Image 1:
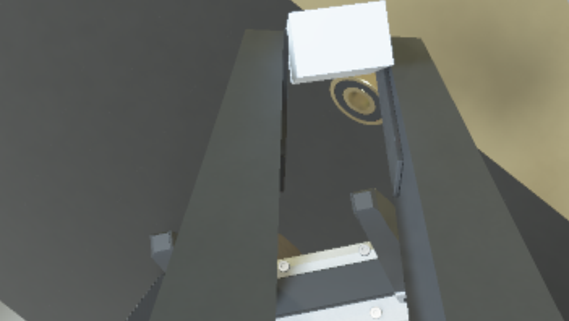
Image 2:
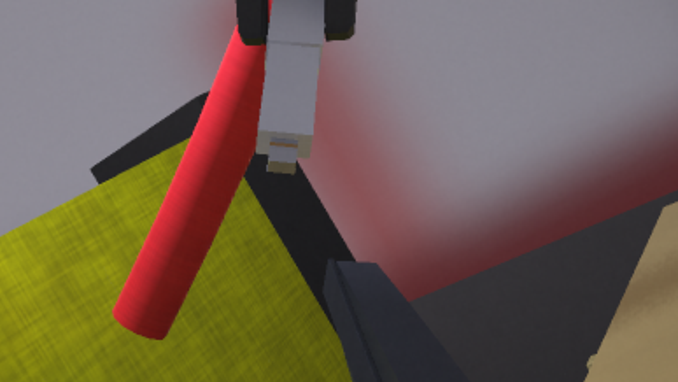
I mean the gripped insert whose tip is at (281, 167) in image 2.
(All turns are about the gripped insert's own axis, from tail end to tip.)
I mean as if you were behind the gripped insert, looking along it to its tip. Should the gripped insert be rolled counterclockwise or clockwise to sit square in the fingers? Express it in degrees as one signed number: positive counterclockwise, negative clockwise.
-10.3
